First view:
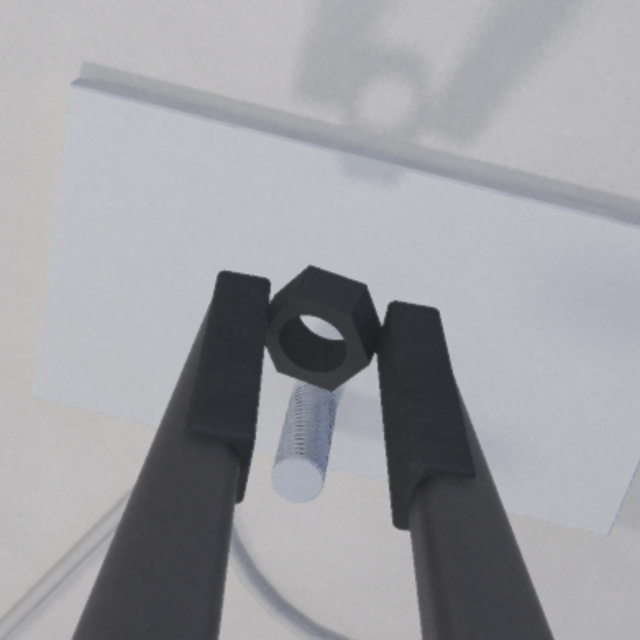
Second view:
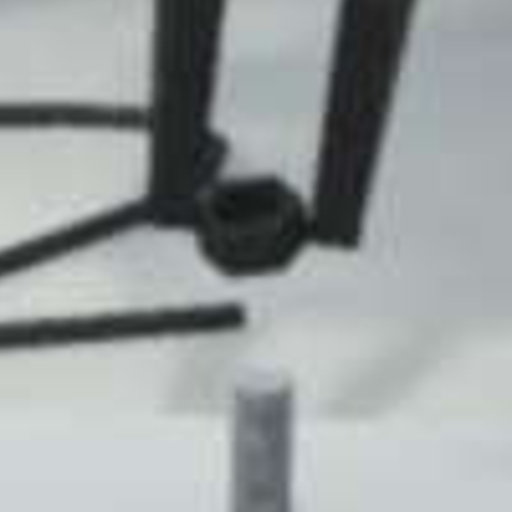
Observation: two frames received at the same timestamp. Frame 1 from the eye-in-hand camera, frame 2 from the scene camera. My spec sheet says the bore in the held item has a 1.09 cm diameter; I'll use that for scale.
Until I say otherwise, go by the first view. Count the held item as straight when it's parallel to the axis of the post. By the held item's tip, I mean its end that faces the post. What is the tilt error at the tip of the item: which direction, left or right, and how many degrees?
Right, 11°
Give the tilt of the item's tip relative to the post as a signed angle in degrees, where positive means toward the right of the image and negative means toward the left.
+11°
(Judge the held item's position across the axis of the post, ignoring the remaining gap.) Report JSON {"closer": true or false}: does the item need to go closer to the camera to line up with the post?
{"closer": false}
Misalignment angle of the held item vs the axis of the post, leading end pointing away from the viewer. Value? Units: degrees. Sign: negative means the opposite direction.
-15
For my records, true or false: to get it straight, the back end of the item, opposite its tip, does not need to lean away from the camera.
True
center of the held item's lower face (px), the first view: [329, 312]
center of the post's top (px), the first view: [297, 481]
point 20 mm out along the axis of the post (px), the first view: [282, 551]
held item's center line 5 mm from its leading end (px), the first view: [319, 331]
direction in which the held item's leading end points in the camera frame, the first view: [0.30, -0.58, 0.76]
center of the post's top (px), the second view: [263, 378]
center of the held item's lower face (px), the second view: [255, 248]
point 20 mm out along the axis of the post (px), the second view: [267, 255]
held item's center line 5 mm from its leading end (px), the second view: [251, 223]
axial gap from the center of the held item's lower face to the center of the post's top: 7.1 mm
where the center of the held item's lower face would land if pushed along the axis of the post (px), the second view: [254, 289]
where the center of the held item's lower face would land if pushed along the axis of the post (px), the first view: [333, 294]
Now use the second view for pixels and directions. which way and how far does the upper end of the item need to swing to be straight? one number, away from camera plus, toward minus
+15°
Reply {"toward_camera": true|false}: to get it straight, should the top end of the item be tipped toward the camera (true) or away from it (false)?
{"toward_camera": false}
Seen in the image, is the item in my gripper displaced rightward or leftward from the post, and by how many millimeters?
Leftward, 1.8 mm
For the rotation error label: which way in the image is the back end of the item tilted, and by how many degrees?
Left, 10°
